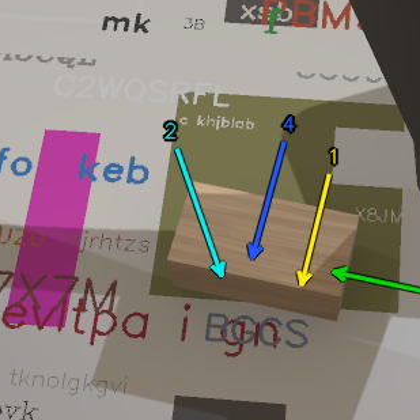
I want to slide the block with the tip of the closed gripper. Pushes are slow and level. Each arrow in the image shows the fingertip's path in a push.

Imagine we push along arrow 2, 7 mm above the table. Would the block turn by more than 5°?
Yes.
